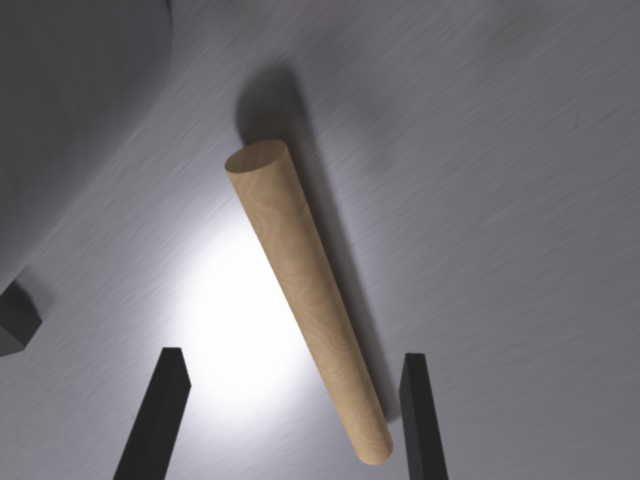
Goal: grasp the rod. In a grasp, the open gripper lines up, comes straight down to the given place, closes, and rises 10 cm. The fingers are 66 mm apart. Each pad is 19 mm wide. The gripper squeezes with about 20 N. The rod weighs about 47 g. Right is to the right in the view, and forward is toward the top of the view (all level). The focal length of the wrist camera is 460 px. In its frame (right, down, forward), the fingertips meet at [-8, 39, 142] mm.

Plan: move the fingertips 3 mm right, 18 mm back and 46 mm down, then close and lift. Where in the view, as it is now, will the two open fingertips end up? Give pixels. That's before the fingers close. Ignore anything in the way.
[231, 299] and [391, 302]

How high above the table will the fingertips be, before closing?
19 mm

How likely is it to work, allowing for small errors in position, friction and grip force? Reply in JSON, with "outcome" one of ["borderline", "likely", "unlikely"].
{"outcome": "unlikely"}
